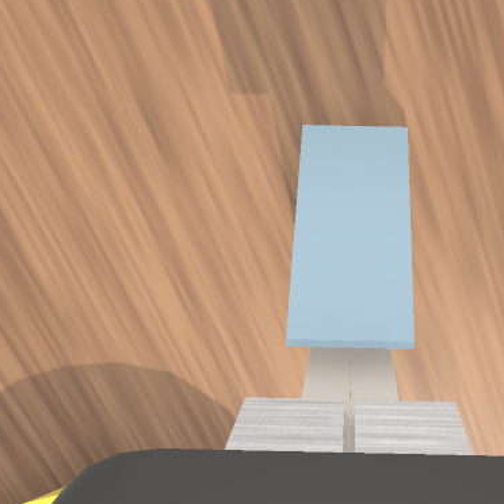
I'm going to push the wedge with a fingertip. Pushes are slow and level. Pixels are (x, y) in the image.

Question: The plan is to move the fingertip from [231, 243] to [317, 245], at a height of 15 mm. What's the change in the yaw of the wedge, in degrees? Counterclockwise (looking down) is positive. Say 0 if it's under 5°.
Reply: 0
